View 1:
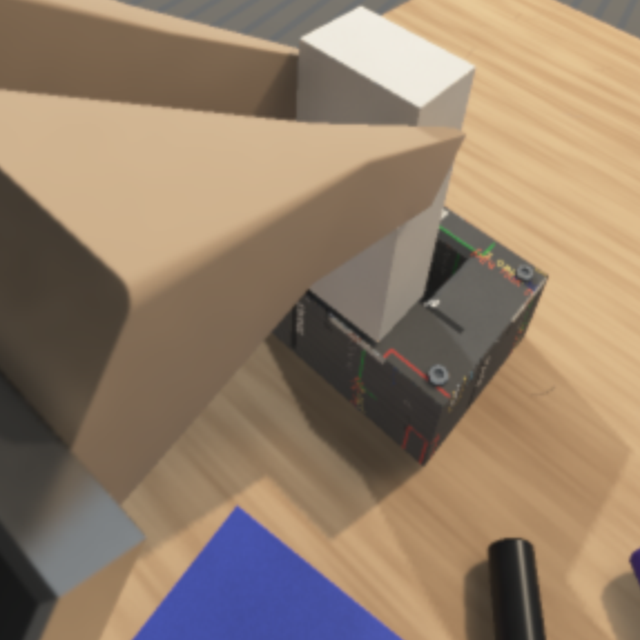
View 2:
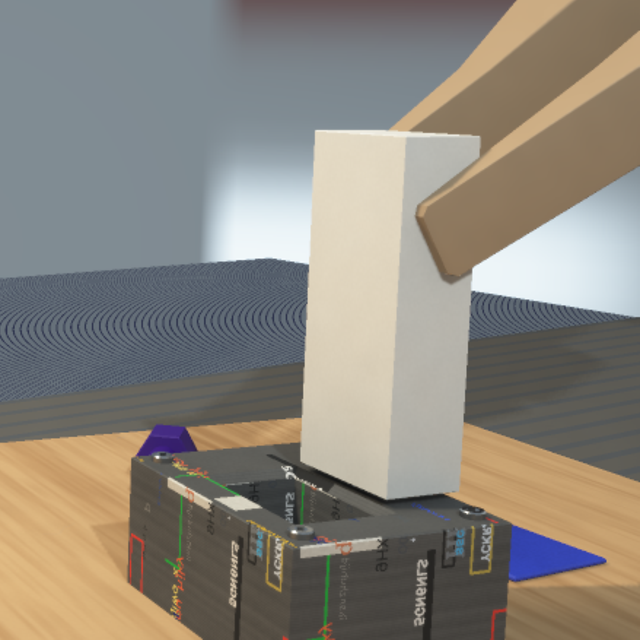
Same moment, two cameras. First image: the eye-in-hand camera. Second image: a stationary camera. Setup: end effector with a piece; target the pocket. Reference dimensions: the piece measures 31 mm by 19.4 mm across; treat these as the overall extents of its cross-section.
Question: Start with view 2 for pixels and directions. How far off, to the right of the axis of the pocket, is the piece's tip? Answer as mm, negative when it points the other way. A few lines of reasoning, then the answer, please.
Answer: Lower end at [376, 476], pocket at [296, 493]
Gap along the axis ≈ 2.0 mm
Pushed straight in, it lands at [376, 485]
Its miss has a component of 79.5 px to the right
Scale that way ≈ 4.66 px/mm
Offset = 79.5 / 4.66 = 17.1 mm
So: 17.1

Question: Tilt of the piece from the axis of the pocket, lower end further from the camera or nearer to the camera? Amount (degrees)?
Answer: 0°

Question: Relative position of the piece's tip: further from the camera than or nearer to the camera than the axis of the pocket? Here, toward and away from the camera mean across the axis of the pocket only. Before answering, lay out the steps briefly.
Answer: View 2: lower end at [376, 476], pocket at [296, 493]
View 1: lower end at [356, 284], pocket at [404, 244]
Let g be the gap along the axis, d the offset away from view 2's camera, and s the offset to the right in view 2
s ≈ 17.1 mm
In view 2 it looks 5.4 mm out along the axis: 0.96 g + 0.28 d - 0.01 s = 5.4
In view 1 it looks -13.0 mm out along the axis: 0.64 g - 0.7 d - 0.3 s = -13.0
Solving: g = 2.0 mm, d = 13.1 mm
So: Further

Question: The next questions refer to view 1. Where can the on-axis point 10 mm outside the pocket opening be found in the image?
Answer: [408, 221]

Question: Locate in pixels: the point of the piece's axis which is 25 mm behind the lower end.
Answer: [364, 223]

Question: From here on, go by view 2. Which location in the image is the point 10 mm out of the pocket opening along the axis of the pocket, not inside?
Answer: [298, 449]

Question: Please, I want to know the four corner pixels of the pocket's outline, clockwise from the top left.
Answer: [215, 477], [295, 469], [384, 511], [297, 521]

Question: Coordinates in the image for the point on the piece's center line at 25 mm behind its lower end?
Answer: [382, 368]

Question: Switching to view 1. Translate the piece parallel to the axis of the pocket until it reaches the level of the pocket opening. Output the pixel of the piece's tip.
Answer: [356, 289]
